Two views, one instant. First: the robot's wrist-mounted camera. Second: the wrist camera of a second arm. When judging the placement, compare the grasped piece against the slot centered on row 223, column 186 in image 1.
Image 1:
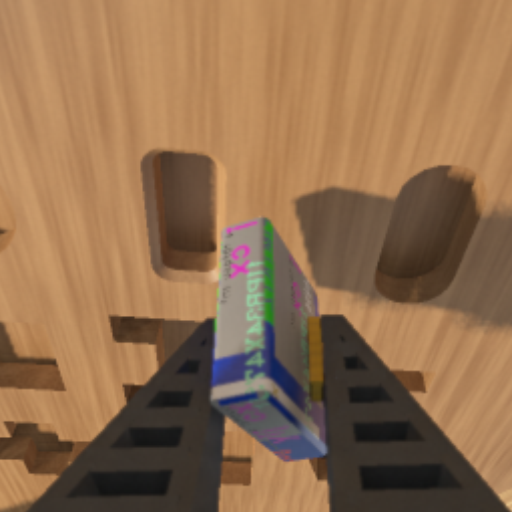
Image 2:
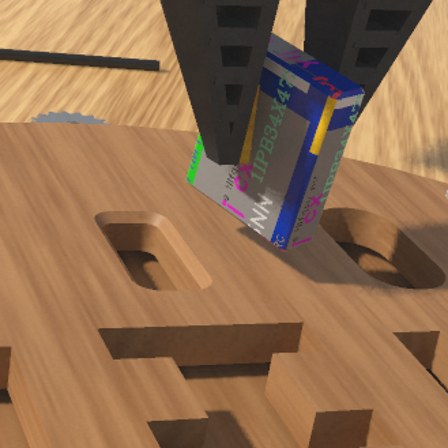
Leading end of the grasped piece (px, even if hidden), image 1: [273, 263]
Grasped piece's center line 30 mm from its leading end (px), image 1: [275, 427]
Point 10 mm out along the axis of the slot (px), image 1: [177, 260]
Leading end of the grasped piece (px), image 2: [246, 212]
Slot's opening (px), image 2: [151, 248]
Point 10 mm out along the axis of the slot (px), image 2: [158, 197]
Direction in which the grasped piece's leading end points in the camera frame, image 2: [-0.22, 0.81, 0.54]
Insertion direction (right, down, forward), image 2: [-0.13, 0.89, 0.44]
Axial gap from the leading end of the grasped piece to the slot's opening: 7.6 mm
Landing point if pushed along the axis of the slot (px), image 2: [239, 250]
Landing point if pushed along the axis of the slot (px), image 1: [274, 235]
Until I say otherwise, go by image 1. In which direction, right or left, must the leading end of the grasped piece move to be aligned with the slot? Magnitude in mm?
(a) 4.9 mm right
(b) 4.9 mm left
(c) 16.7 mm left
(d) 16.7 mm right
c
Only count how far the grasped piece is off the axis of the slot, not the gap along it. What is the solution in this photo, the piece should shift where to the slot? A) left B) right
A
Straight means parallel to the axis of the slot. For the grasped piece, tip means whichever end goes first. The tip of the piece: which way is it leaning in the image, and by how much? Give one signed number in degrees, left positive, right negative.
4°
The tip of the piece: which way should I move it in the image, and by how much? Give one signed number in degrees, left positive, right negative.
-4°
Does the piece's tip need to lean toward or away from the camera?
It needs to lean away from the camera.
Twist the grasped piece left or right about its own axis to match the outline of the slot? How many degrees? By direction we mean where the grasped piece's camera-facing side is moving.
Right, 27°
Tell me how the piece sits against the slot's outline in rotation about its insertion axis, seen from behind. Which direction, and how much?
Counterclockwise, 27 degrees
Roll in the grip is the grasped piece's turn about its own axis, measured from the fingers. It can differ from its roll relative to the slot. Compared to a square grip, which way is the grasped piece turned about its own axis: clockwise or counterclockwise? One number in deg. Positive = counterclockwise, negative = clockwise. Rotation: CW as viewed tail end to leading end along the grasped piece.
+20
